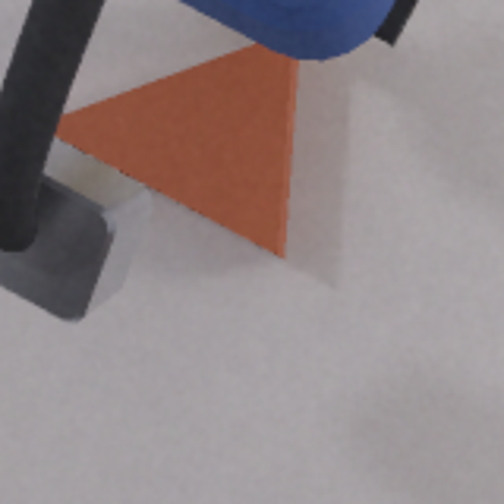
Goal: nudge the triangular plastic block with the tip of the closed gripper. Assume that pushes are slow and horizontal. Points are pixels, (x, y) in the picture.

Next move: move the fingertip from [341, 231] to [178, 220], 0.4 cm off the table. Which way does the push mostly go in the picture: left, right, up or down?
left

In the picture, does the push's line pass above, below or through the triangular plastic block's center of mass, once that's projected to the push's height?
Below it

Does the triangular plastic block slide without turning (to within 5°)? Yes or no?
No
